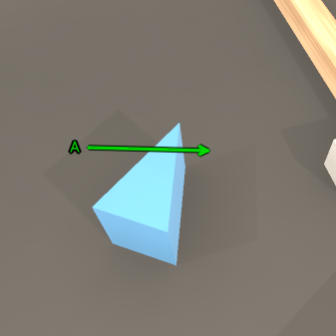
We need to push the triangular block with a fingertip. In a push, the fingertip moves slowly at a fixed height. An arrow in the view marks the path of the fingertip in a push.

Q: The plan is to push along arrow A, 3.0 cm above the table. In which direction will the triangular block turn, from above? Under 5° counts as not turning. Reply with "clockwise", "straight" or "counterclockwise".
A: clockwise
